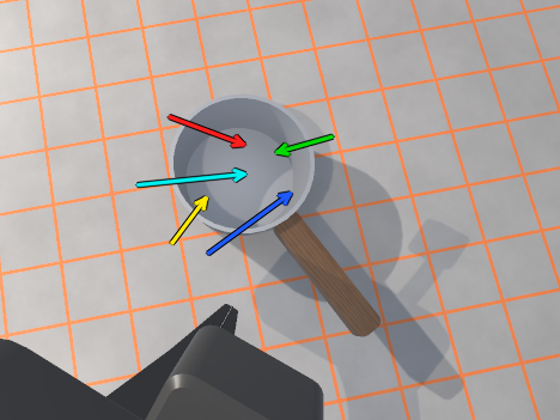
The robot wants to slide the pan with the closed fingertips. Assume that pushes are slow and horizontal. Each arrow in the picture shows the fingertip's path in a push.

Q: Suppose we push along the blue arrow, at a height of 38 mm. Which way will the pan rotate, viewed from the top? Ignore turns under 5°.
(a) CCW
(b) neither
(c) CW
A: a
